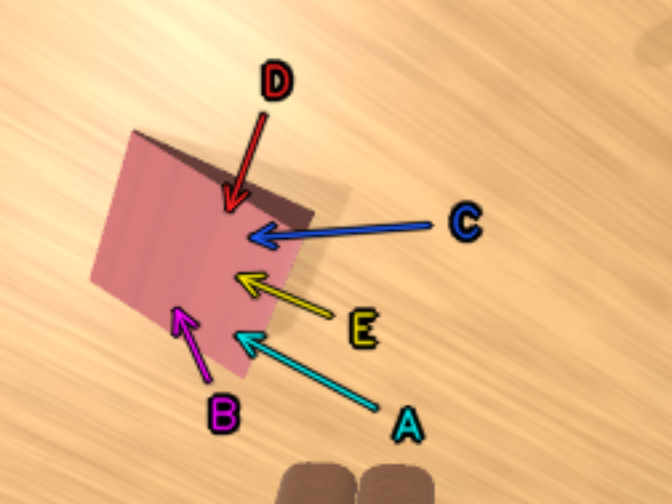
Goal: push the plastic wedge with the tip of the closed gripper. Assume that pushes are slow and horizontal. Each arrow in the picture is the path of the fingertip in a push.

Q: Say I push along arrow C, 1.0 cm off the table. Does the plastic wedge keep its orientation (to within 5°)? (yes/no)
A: no
